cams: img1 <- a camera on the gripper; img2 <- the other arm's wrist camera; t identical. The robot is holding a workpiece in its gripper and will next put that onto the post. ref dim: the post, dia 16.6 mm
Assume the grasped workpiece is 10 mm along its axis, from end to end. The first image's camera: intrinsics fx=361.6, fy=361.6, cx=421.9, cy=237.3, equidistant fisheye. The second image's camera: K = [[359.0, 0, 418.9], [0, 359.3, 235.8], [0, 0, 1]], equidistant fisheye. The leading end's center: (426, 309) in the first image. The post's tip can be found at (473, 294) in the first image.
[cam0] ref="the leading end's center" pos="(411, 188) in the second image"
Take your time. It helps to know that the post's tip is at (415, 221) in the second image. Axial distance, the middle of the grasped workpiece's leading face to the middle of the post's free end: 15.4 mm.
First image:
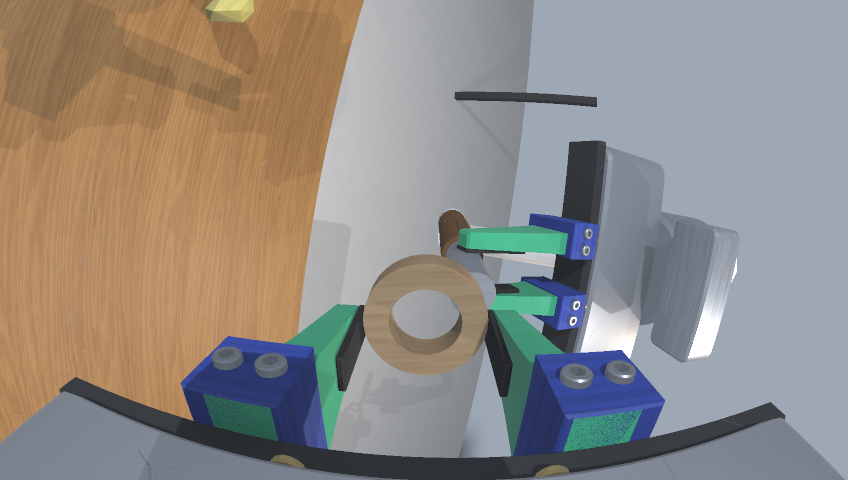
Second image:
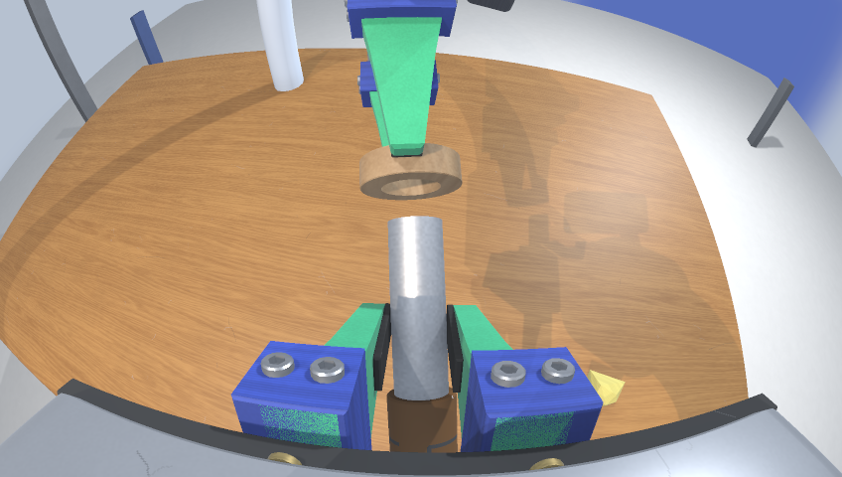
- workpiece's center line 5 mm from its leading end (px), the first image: (425, 316)
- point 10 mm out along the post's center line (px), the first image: (476, 304)
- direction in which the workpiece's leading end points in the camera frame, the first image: [0.02, -0.23, 0.97]
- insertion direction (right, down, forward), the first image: [0.03, -0.20, 0.98]
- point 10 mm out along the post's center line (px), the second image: (413, 189)
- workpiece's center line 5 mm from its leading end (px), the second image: (410, 174)
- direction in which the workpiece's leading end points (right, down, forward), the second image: [0.06, 0.99, -0.13]
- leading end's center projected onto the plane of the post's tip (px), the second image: (412, 230)
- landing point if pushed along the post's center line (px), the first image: (426, 292)
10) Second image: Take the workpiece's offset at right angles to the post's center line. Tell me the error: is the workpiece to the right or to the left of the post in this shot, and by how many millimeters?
To the left, 0.9 millimeters
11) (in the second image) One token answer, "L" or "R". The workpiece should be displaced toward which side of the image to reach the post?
R
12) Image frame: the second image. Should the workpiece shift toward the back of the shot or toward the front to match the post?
Toward the front
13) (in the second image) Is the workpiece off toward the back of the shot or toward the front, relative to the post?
Toward the back
